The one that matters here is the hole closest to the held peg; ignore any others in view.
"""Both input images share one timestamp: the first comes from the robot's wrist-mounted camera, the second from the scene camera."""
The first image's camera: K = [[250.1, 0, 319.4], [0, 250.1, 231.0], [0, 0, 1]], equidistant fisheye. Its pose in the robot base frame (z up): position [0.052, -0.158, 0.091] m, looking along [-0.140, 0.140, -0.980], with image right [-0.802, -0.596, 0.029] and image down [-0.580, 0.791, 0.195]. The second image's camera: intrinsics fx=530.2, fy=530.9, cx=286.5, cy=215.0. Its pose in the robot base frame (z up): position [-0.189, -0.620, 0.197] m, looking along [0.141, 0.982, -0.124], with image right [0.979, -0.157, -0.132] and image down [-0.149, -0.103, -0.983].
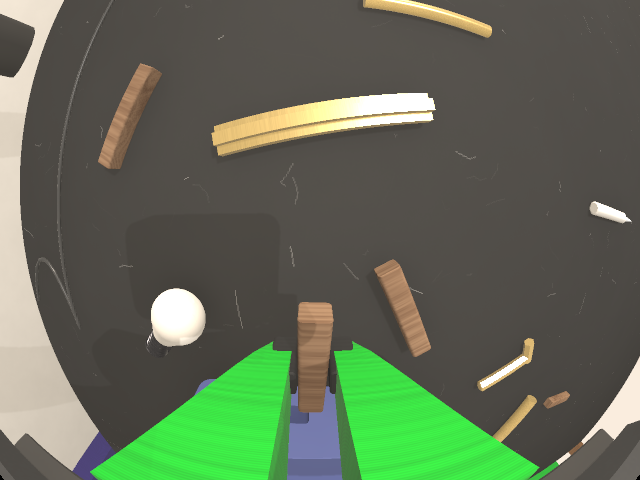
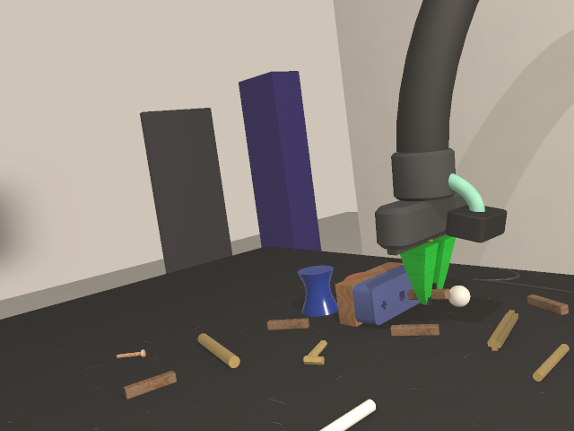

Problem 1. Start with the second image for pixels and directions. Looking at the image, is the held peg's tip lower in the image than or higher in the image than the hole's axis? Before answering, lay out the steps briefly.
Tip at [410, 294], hole at [402, 295]
Gap along the axis ≈ 14.2 mm
Pushed straight in, it lands at [398, 293]
Its miss has a component of 2.0 px up in the image
Scale that way ≈ 0.93 px/mm
Offset = 2.0 / 0.93 = 2.2 mm
Answer: higher

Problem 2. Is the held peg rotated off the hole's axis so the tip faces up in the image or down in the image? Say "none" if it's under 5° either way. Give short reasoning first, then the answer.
Tip at [410, 294]
30 mm back along its center line: [434, 294]
If it were straight, that would be at [435, 297]
The difference has a component of 3.4 px up in the image
At about 0.98 px/mm, that's 3.4 / 0.98 = 3.5 mm
Its back end leans asin(3.5 / 30) = 7° that way, so its tip points down in the image
Answer: down

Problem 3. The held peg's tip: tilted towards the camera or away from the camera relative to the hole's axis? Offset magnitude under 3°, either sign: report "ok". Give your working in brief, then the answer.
If it were straight, the held peg would be seen about 58° from end-on
It's seen about 54° from end-on
Its back end leans 58 - 54 = 4° towards the camera, so its tip points away from the camera
Answer: away

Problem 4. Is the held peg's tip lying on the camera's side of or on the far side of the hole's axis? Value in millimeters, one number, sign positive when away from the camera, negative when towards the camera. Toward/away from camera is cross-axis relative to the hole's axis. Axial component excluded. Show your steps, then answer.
The second image: tip at [410, 294], hole at [402, 295]
The first image: tip at [310, 402], hole at [296, 414]
Let g be the gap along the axis, d the offset away from the second image's camera, and s the offset downward in the second image
s ≈ -2.2 mm
In the second image it looks 7.9 mm out along the axis: 0.84 g + 0.55 d = 7.9
In the first image it looks 5.6 mm across the axis (right is positive): -0.9 d + 0.43 s = 5.6
Solving: g = 14.2 mm, d = -7.3 mm
Answer: -7.3
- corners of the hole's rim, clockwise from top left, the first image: [285, 405], [308, 406], [308, 424], [283, 423]
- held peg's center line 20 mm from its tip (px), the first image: [312, 371]
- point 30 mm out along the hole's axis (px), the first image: [293, 366]
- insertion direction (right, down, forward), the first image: [-0.02, 0.98, 0.19]
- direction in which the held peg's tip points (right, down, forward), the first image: [-0.05, 0.95, 0.32]
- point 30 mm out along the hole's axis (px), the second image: [426, 298]
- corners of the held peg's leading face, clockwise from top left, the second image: [406, 291], [411, 289], [413, 297], [408, 300]
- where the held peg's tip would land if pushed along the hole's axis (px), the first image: [310, 422]
